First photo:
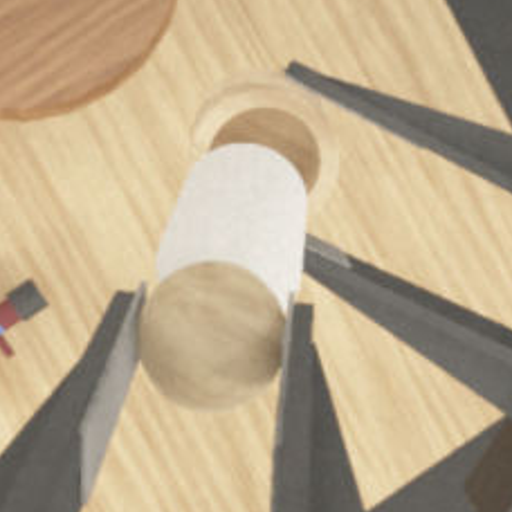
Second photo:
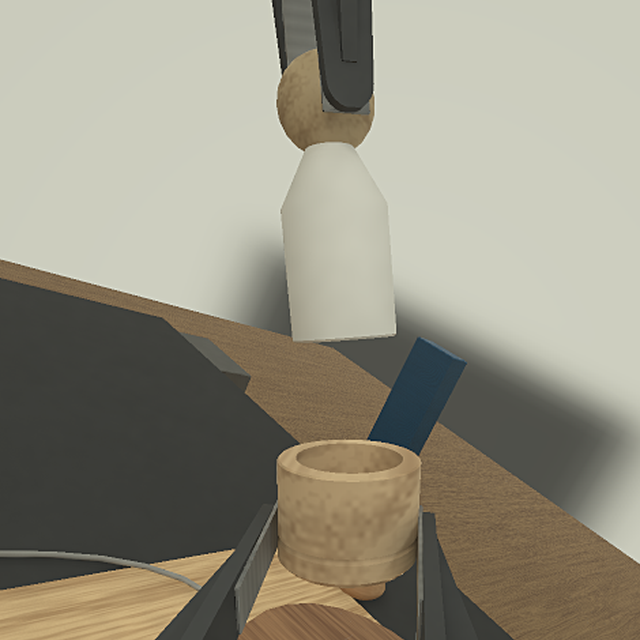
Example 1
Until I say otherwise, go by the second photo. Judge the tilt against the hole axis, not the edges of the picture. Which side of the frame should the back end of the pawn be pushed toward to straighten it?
Right
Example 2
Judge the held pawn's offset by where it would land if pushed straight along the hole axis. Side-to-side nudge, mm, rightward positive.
1.6 mm
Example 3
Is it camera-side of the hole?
No.
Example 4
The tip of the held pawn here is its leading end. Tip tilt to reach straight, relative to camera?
4° away from the camera.
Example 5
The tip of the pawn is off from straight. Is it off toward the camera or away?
toward
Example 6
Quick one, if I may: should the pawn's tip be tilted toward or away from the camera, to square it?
Away
